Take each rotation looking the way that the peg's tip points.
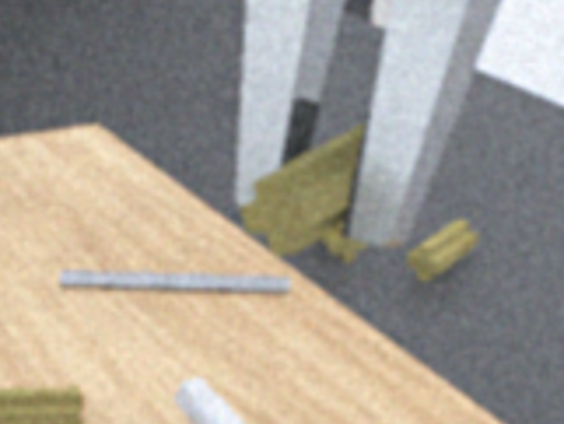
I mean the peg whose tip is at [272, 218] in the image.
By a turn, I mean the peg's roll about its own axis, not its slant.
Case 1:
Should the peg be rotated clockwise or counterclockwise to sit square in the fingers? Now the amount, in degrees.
counterclockwise, 15°
